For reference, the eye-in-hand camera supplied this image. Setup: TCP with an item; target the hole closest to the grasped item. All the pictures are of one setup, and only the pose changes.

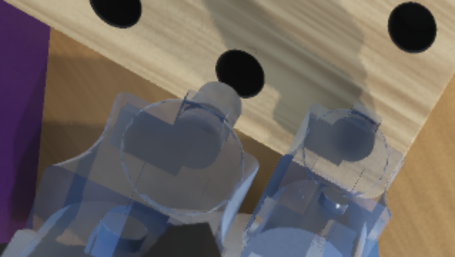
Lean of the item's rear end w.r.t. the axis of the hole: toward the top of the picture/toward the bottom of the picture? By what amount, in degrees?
down, 0.6°

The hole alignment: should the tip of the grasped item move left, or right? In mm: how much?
left, 1.9 mm

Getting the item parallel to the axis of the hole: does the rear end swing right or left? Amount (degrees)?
left, 4.0°

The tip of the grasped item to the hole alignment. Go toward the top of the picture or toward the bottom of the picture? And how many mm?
down, 0.9 mm

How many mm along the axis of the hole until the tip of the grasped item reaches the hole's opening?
20.4 mm

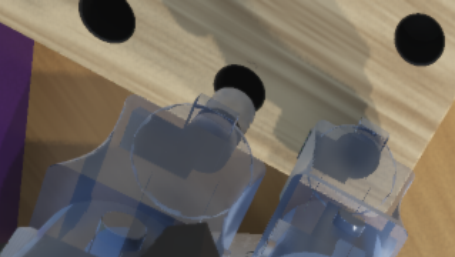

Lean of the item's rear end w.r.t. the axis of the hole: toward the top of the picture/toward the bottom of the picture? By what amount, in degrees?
down, 0.1°

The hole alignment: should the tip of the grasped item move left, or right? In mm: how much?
left, 1.6 mm

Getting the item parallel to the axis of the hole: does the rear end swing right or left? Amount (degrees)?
0.0°

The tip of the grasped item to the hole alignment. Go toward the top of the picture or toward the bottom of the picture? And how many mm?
down, 0.1 mm

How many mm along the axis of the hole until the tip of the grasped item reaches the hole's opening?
11.7 mm

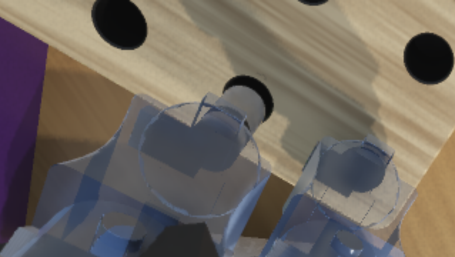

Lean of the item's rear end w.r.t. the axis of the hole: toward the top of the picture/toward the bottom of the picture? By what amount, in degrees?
up, 0.1°

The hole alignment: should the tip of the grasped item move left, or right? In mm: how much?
left, 2.6 mm

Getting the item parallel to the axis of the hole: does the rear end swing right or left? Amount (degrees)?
left, 0.4°

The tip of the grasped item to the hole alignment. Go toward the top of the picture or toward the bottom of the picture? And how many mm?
down, 2.4 mm

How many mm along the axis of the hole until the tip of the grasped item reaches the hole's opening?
11.1 mm

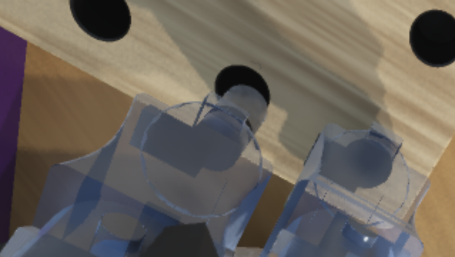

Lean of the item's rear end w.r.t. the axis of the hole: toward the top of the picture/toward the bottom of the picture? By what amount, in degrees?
down, 1.8°

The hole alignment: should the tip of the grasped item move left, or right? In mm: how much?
left, 0.3 mm

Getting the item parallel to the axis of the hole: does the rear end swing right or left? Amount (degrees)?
right, 1.6°

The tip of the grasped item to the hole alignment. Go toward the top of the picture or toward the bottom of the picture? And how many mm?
up, 2.4 mm

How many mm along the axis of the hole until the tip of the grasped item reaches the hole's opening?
0.3 mm

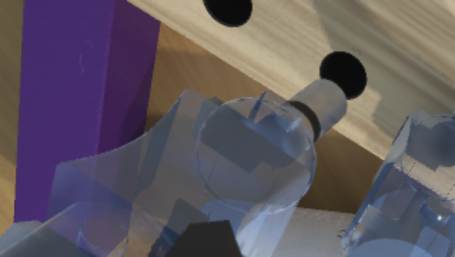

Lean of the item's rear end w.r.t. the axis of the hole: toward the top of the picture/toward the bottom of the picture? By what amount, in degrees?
down, 0.9°

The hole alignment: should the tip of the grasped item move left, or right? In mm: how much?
left, 2.7 mm

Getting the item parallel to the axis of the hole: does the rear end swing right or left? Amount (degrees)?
right, 9.4°

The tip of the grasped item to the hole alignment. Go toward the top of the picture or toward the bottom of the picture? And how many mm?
down, 1.9 mm

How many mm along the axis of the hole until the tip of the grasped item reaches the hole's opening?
20.7 mm

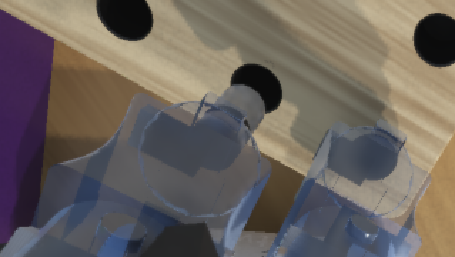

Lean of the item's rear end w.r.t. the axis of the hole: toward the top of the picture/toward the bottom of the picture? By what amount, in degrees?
down, 0.1°

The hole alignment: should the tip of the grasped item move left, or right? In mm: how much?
0.0 mm

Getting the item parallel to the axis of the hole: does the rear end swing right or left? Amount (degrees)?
left, 0.2°

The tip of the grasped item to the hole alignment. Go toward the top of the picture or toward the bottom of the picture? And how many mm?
0.0 mm

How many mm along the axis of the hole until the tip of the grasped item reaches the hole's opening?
9.5 mm
